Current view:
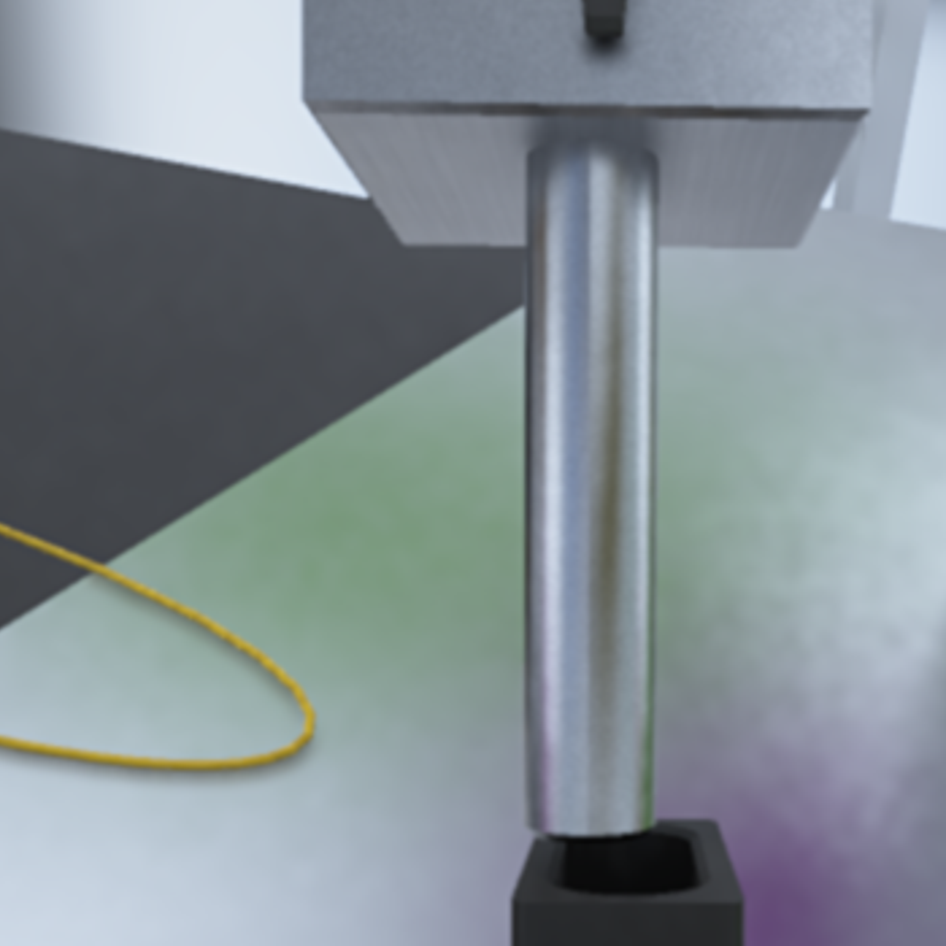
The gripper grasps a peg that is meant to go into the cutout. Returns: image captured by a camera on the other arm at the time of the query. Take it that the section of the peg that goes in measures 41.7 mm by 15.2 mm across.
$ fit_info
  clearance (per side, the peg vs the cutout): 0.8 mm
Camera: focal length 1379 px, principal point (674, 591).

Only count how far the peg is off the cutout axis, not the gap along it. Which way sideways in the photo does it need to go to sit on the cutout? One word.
right
